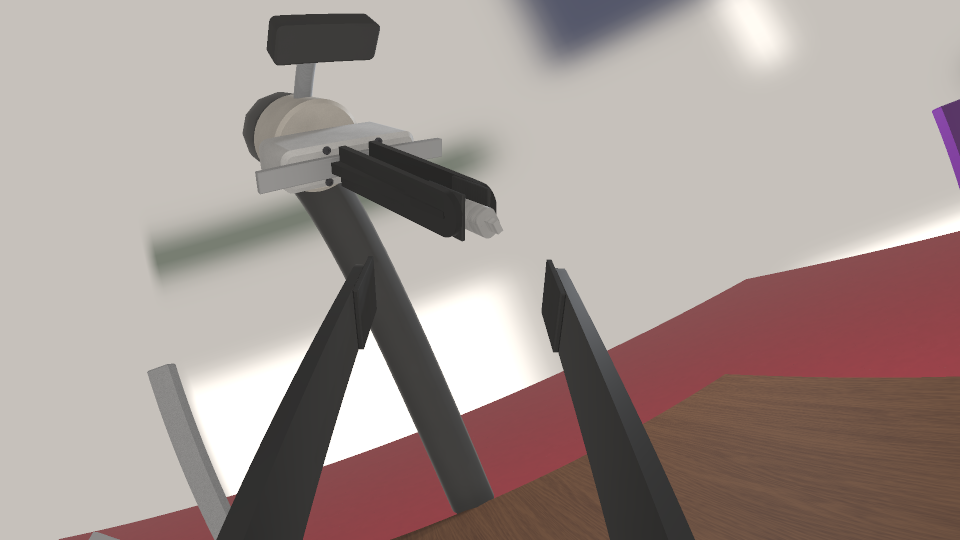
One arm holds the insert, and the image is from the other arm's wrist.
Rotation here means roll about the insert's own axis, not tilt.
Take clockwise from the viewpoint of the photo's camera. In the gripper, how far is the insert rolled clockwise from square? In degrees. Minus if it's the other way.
-28

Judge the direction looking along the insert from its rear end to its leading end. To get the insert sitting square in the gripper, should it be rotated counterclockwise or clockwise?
counterclockwise

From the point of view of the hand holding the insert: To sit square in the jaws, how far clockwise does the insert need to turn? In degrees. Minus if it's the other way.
-28

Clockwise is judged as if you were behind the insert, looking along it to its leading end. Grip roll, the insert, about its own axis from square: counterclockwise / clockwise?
clockwise
